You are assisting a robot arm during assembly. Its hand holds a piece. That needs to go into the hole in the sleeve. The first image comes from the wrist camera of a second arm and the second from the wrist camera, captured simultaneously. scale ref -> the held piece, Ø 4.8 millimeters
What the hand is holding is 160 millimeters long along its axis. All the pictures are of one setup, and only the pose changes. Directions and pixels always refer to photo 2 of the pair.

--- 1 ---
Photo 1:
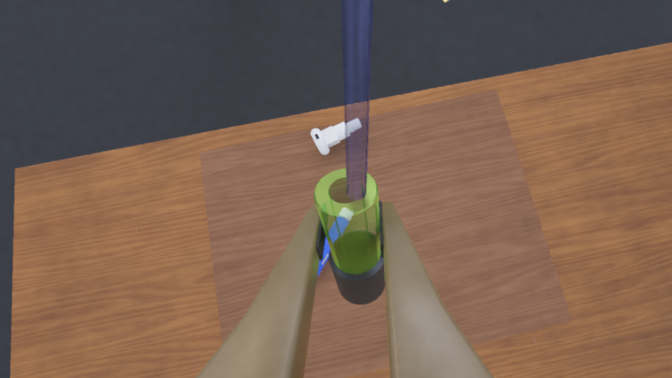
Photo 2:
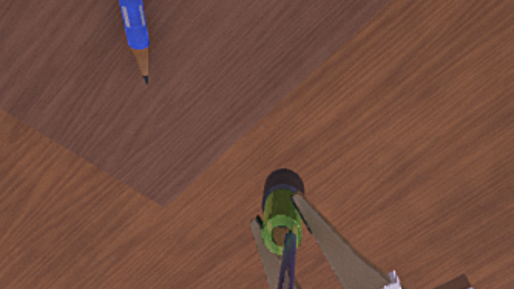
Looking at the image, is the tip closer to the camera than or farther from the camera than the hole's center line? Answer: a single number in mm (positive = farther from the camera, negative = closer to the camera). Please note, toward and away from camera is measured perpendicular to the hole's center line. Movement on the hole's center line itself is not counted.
0.3
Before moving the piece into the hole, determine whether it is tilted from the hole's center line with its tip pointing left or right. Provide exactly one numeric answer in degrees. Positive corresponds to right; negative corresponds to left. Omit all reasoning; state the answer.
1
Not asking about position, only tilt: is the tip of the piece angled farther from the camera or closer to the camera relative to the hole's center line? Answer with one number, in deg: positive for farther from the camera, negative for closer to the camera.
11
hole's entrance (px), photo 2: [281, 236]
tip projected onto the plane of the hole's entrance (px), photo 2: [290, 237]

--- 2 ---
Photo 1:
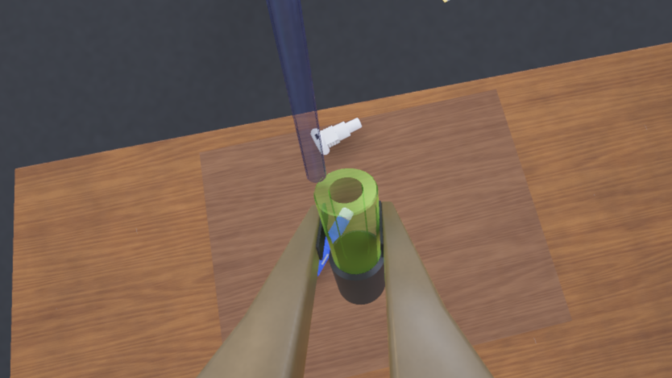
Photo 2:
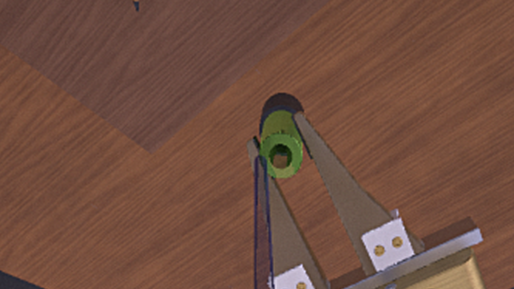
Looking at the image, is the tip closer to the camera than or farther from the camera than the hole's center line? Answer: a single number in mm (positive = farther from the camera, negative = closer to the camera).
2.2
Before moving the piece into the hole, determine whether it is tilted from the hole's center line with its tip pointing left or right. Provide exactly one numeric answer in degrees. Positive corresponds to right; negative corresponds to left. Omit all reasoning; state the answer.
-3
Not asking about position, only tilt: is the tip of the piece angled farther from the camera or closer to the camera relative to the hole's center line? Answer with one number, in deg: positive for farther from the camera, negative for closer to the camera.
2
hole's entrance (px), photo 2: [280, 156]
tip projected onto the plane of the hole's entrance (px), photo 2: [261, 159]
